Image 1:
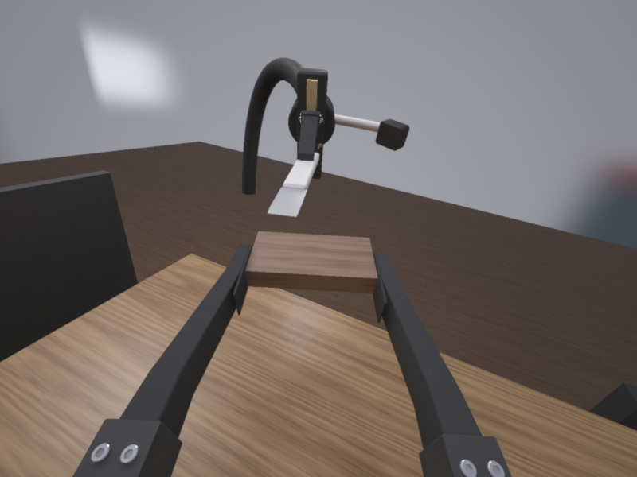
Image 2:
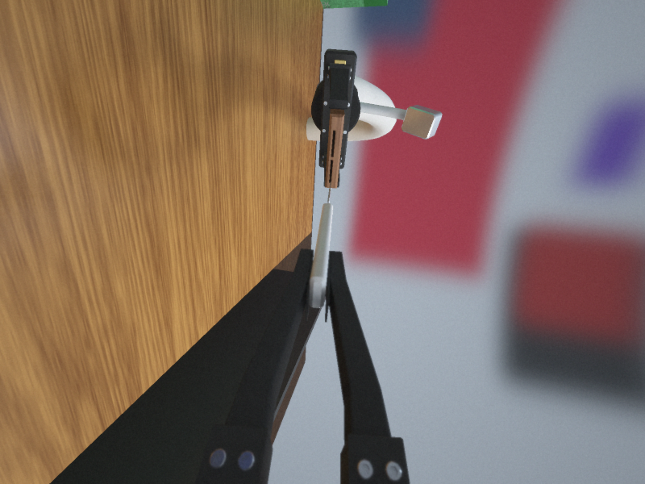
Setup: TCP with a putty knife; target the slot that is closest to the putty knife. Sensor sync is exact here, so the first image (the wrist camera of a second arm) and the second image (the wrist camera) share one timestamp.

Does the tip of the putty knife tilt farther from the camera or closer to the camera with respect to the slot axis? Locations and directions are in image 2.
Farther
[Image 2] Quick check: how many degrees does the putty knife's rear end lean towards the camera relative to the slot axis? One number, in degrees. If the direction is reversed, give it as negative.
7
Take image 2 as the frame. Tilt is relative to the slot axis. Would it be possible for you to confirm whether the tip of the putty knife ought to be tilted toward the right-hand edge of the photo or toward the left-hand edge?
It ought to be tilted toward the left-hand edge.
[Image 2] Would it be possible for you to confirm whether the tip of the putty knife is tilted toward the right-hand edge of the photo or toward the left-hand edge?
It is tilted toward the right-hand edge.
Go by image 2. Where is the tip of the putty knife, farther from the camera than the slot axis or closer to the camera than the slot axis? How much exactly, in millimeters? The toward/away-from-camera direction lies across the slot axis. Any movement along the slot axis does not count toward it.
8.2 mm farther
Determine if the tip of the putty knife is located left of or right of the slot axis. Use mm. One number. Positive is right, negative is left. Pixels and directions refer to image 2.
0.0
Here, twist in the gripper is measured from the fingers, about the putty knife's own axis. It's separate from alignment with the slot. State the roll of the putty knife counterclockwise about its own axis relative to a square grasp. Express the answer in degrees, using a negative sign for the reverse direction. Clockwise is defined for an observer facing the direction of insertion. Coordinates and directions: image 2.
0
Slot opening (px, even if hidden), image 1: (288, 240)
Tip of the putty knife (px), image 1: (281, 215)
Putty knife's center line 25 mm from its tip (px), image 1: (289, 199)
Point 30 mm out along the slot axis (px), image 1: (292, 214)
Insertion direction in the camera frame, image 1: [-0.02, 0.64, -0.77]
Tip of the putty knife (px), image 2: (329, 193)
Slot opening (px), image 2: (330, 171)
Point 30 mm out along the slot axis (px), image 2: (330, 186)
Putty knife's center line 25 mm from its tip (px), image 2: (328, 204)
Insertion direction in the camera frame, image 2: [0.05, -0.64, 0.77]
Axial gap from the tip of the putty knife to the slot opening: 28.4 mm
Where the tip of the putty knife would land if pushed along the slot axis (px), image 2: (330, 179)
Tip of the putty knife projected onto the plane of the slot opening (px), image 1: (276, 239)
